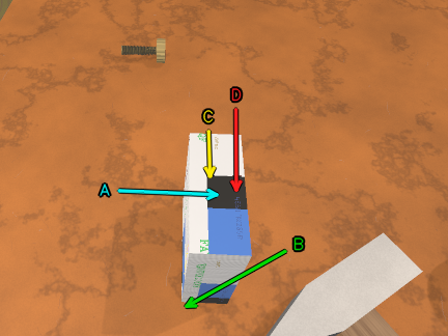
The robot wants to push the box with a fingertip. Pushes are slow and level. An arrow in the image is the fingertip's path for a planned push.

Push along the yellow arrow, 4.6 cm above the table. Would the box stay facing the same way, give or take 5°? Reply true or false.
true
